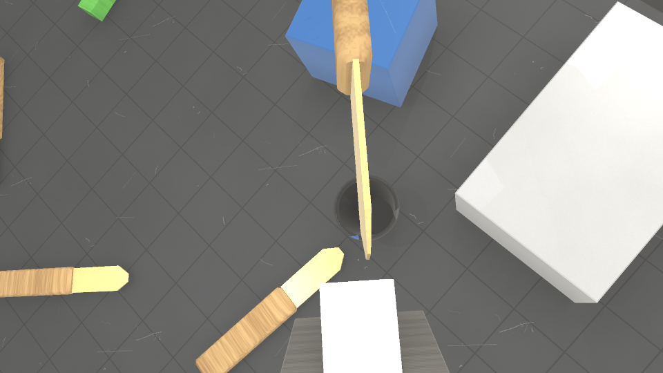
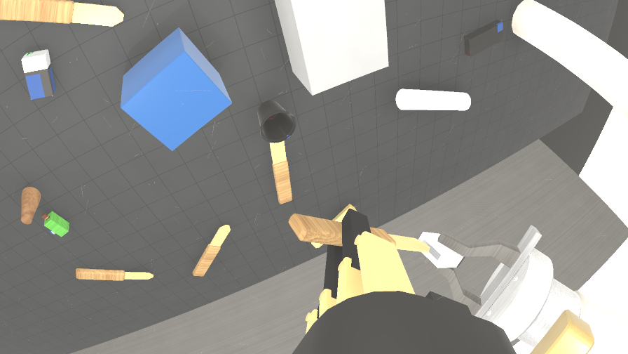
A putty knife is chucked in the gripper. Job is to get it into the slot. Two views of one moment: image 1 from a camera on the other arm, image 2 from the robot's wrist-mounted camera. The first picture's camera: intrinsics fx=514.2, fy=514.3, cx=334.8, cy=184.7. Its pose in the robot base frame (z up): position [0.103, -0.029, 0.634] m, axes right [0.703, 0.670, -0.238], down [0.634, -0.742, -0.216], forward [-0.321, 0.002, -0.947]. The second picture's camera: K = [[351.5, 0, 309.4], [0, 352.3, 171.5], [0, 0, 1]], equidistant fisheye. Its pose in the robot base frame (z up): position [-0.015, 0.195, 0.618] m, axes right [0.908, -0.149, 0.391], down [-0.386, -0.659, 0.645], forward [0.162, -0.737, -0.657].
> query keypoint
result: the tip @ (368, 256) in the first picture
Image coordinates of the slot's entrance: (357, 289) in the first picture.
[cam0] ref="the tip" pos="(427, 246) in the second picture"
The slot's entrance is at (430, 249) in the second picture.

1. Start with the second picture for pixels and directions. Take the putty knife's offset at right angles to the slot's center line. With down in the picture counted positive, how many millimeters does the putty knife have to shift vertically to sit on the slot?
2 mm
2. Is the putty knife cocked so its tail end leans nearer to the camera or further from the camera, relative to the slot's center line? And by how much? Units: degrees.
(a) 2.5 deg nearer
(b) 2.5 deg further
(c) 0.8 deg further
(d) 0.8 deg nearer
b
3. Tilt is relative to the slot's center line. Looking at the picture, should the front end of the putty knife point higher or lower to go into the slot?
higher
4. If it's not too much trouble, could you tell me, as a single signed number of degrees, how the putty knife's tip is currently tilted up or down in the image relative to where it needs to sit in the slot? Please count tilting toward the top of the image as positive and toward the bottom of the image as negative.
-1.8°
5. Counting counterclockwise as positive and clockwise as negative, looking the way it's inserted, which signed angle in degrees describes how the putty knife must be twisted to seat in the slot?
-3.0°
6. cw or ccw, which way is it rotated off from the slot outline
ccw
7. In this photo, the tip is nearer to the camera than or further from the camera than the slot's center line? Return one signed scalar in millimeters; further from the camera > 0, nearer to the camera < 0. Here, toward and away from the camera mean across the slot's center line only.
-2
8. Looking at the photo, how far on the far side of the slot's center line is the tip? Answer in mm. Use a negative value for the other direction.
-2
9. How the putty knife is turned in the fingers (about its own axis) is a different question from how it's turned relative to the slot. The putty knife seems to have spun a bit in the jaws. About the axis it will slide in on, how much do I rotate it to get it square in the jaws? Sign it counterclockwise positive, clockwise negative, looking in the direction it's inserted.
-4.0°
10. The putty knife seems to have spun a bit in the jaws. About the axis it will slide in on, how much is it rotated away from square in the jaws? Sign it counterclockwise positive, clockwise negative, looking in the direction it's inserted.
4.0°
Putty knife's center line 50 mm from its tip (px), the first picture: (352, 56)
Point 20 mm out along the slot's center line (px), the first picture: (350, 197)
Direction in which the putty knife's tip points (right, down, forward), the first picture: [0.05, 0.93, -0.35]
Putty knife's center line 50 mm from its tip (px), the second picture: (381, 239)
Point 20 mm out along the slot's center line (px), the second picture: (415, 248)
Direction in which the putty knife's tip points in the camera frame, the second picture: [0.82, 0.22, 0.53]
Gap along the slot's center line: 7 mm
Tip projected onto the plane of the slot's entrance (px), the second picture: (432, 246)
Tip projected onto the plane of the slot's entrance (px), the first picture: (370, 288)
